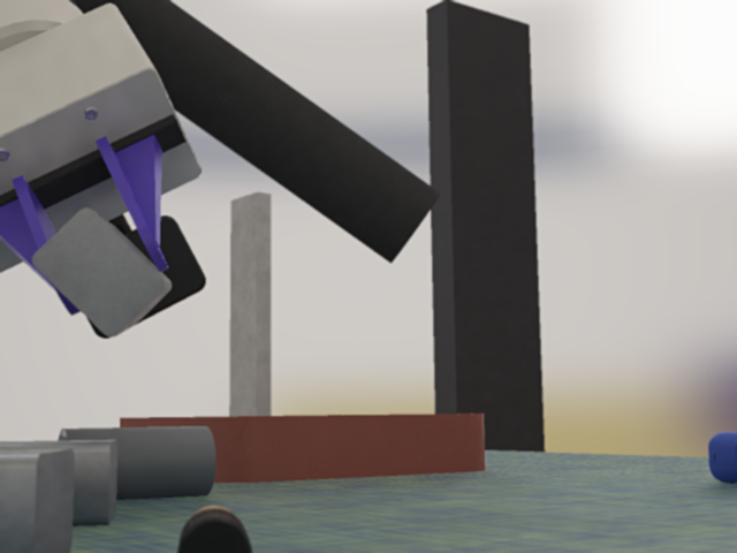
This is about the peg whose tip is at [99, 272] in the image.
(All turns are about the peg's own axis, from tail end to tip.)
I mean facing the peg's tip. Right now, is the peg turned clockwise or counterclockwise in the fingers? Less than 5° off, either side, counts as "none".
Counterclockwise
